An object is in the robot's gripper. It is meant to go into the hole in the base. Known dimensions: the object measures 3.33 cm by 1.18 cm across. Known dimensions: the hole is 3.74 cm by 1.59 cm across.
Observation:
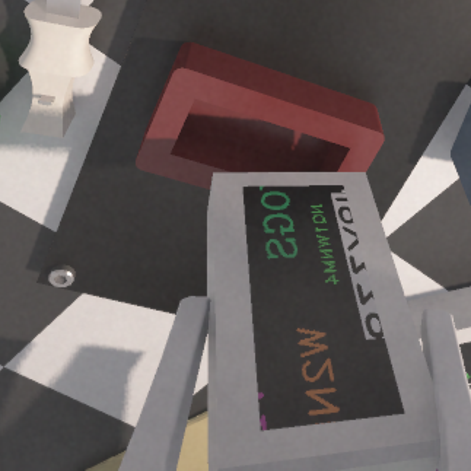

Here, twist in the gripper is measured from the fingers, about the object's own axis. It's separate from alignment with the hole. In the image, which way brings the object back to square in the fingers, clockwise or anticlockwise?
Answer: anticlockwise
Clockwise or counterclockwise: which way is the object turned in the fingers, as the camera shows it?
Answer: clockwise
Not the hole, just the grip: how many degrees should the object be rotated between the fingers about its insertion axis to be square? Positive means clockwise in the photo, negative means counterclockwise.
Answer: -9°
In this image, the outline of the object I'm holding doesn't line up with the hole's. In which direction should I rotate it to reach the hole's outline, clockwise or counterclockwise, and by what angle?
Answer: Clockwise, 14°.
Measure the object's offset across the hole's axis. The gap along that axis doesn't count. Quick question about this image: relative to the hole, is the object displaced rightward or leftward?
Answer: It's displaced rightward.
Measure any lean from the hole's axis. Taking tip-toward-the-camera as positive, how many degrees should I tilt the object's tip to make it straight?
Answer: -4 degrees
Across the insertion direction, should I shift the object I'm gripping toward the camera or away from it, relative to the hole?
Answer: I should shift it toward the camera.
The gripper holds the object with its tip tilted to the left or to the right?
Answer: The tip is tilted to the left.
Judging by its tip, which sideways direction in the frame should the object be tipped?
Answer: Right
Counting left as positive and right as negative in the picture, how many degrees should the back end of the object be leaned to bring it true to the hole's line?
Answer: 6°
